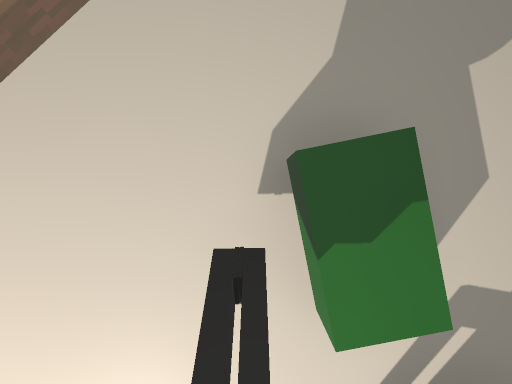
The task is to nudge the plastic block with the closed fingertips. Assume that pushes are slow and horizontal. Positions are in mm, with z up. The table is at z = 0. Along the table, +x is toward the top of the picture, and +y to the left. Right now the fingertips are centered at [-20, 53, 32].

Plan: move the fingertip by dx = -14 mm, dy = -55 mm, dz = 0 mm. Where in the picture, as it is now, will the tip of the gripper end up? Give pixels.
[348, 288]

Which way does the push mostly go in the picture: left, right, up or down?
right

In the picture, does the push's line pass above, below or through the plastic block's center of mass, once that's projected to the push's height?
Below it

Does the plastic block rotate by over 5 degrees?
Yes.

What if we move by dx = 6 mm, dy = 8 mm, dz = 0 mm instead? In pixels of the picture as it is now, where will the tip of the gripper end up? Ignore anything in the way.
[224, 248]

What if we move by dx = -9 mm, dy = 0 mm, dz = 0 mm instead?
[240, 278]

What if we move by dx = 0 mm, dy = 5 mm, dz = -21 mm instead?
[234, 249]

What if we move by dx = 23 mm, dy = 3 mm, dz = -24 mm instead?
[237, 211]
